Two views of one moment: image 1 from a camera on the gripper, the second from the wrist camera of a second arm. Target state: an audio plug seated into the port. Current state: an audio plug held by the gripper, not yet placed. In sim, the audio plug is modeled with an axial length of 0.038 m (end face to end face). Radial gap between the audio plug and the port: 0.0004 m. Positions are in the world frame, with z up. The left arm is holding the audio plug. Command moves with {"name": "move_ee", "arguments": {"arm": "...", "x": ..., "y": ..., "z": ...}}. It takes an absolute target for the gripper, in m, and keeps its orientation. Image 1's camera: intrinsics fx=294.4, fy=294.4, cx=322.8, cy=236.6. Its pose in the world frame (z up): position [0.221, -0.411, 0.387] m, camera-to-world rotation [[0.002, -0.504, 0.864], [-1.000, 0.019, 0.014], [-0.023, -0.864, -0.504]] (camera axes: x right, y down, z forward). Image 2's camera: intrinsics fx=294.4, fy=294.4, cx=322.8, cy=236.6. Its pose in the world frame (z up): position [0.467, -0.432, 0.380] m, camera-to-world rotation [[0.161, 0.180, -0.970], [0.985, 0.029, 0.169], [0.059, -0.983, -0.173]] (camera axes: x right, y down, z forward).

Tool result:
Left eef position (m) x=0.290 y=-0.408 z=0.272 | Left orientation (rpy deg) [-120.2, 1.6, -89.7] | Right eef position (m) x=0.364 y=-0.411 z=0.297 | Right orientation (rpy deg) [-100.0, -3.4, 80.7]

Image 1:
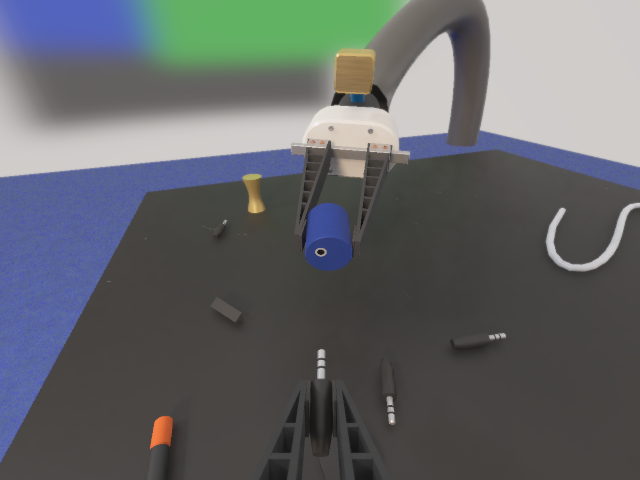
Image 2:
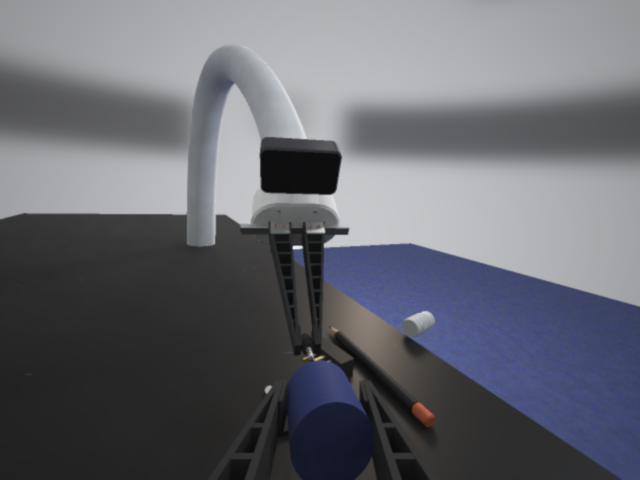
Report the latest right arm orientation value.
[-100.0, -3.4, 80.7]
